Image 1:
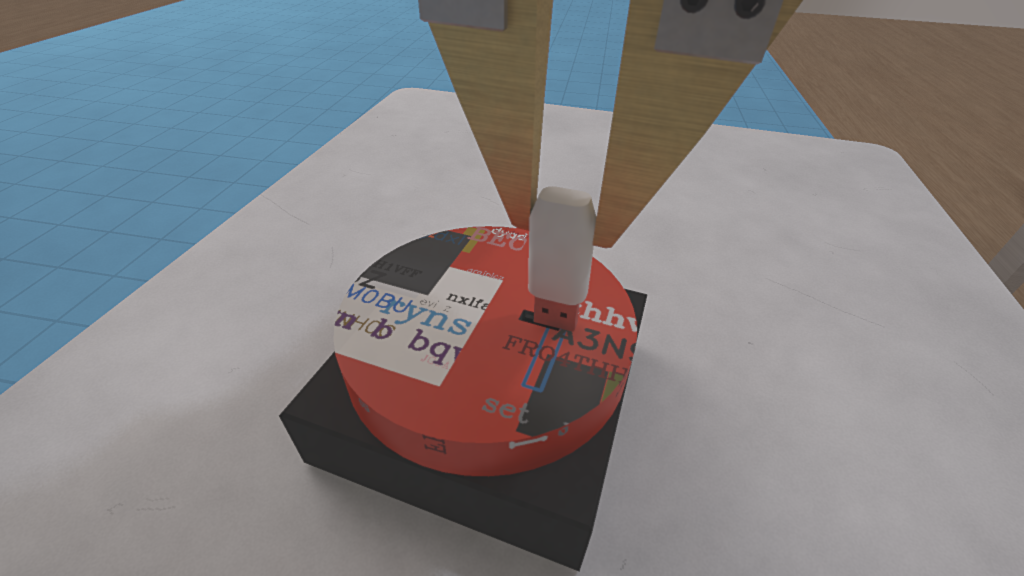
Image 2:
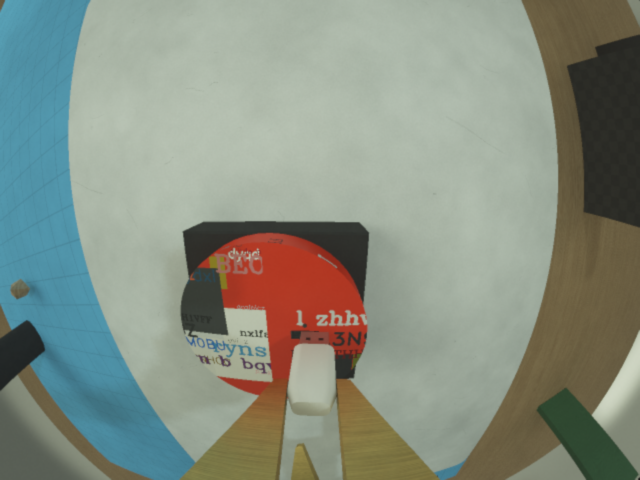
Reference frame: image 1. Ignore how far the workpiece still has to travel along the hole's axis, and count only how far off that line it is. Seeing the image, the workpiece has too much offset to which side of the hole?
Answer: The right
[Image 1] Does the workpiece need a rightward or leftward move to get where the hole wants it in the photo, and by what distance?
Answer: Leftward, 4.4 mm
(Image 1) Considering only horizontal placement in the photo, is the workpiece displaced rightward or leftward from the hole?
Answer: It's displaced rightward.
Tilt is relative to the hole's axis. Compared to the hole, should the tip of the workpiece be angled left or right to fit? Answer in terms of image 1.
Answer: Left.
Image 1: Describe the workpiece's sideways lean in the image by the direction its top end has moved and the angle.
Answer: Left, 2°
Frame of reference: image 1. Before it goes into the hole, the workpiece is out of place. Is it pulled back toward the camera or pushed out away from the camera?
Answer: Pulled back
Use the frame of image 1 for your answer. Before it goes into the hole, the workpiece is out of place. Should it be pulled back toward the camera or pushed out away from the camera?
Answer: Pushed out
